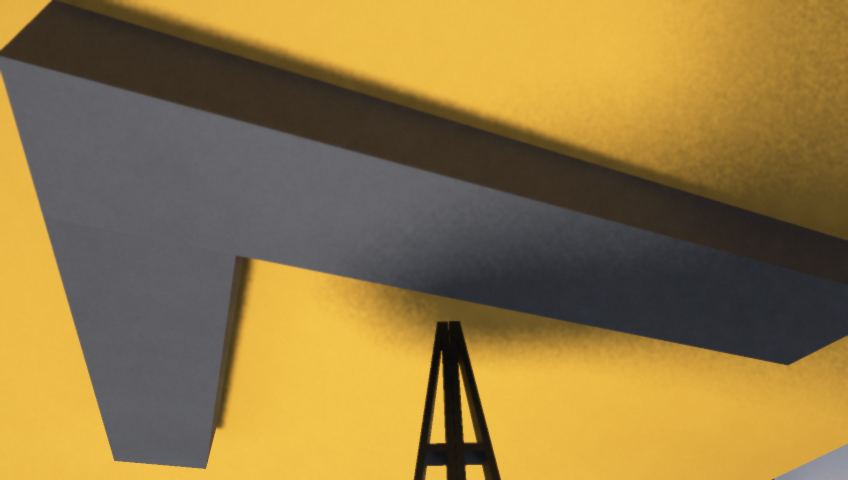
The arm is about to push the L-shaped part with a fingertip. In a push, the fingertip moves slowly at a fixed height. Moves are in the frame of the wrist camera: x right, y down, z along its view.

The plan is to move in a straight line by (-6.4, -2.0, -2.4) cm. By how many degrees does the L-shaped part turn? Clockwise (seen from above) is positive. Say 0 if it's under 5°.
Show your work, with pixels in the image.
The push goes from (448, 328) to (111, 246).
In the image, it goes mostly left.
The center of mass is at (334, 303).
The push's line passes through the center of mass.
Pushing left, through the center of mass, slides it with almost no turn.
Answer: 0

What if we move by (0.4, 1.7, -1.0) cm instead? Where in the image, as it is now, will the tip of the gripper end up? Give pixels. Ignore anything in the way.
(469, 415)

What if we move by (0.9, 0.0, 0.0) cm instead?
(488, 326)
